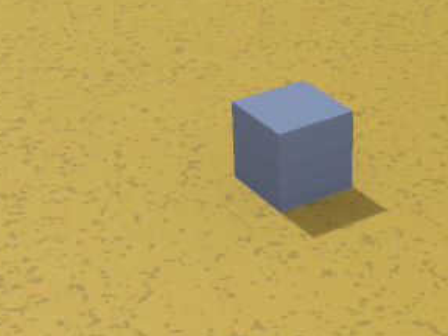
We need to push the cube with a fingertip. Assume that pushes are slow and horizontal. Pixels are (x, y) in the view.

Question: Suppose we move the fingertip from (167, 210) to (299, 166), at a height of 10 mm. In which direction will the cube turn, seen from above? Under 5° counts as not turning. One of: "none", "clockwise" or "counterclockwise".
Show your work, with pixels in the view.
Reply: In the view, it goes mostly right.
The center of mass is at (292, 144). Projected to the push's height, it's at (292, 149).
The push's line passes below the center of mass.
Pushing right, below the center of mass, turns it counterclockwise.
Answer: counterclockwise
